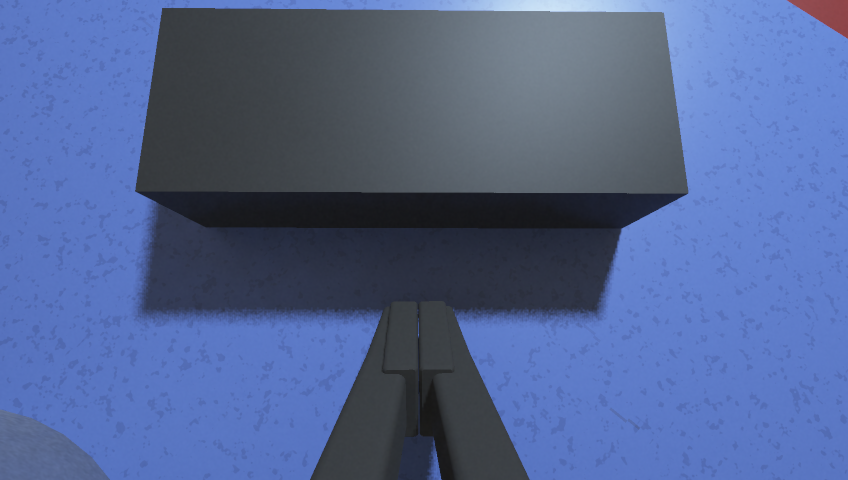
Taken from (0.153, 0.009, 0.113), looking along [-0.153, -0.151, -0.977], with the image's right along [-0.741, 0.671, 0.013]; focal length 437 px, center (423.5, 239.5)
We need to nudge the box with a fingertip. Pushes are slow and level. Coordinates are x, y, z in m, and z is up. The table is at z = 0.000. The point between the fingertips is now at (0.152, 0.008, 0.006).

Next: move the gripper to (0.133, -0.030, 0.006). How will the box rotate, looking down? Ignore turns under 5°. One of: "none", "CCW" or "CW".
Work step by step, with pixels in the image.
The push goes from (418, 330) to (375, 170).
In the image, it goes mostly up.
The center of mass is at (415, 129). Projected to the push's height, it's at (415, 145).
The push's line passes left of the center of mass.
Pushing up, left of the center of mass, turns it clockwise.
Answer: CW

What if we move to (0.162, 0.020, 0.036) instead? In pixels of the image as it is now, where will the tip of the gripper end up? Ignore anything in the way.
(426, 425)
